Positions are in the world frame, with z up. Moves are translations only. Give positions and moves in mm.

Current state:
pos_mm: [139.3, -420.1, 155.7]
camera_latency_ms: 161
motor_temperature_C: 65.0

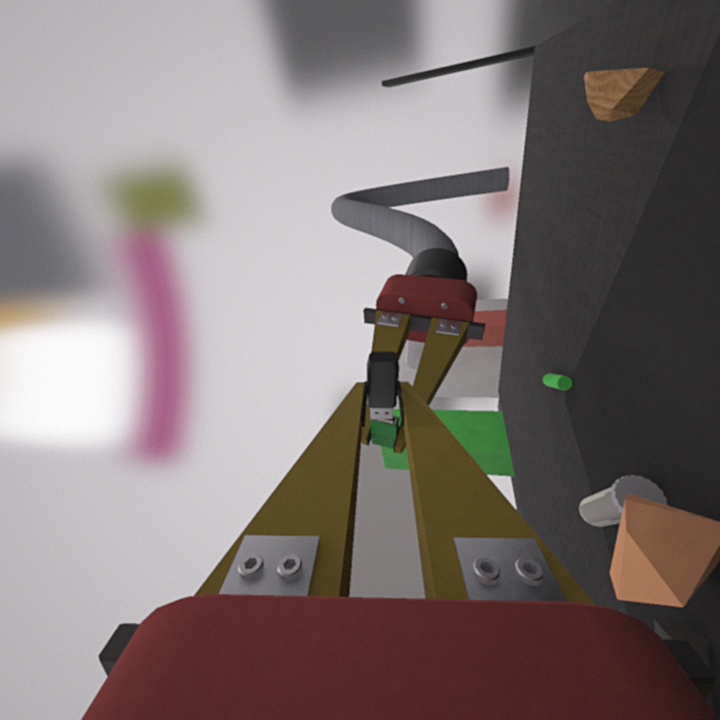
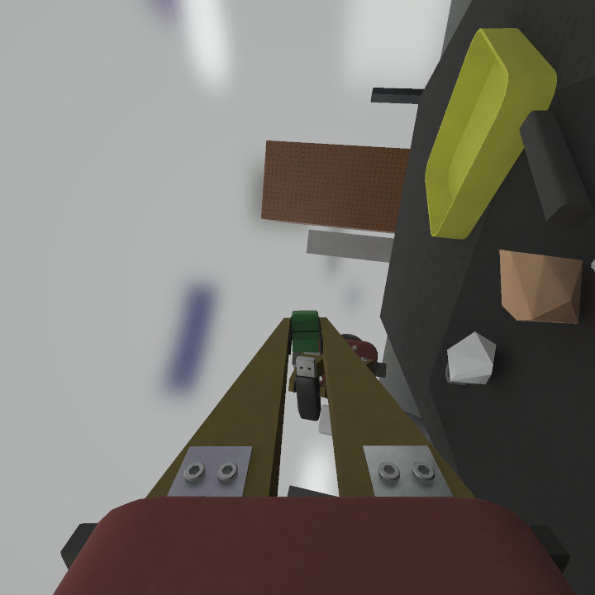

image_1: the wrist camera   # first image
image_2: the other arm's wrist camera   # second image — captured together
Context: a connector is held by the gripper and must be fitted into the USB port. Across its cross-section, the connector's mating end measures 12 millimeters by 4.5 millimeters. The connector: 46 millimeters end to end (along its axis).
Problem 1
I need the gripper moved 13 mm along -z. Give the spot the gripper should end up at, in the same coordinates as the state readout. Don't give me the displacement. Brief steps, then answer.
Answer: Now at [139.3, -420.1, 155.7]
Move by [0.0, 0.0, -13.0]
x: 139.3 + 0.0 = 139.3
y: -420.1 + 0.0 = -420.1
z: 155.7 - 13.0 = 142.7
Answer: [139.3, -420.1, 142.7]
